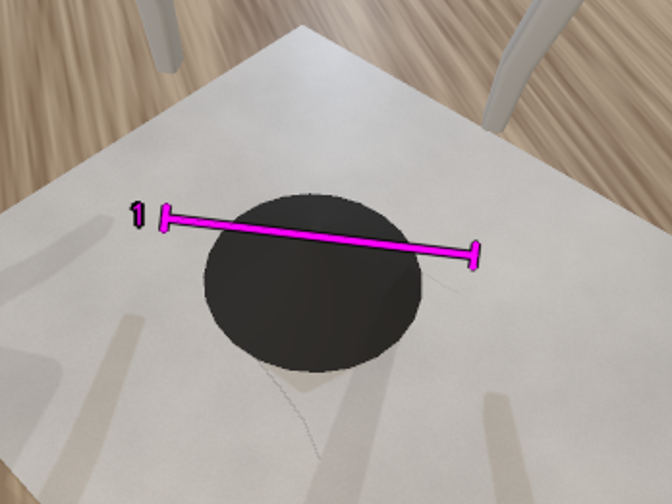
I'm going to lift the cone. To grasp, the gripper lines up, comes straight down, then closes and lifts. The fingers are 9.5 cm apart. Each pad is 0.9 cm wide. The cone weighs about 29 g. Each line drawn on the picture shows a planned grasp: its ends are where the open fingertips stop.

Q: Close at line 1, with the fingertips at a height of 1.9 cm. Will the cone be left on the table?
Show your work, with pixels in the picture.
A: Open fingertips: (165, 218) and (474, 255)
Way in: clear.
The fingers overlap it by 0.4 cm from their tips.
They meet a corner or a slope.
That's too steep for friction to hold.
Answer: Yes.
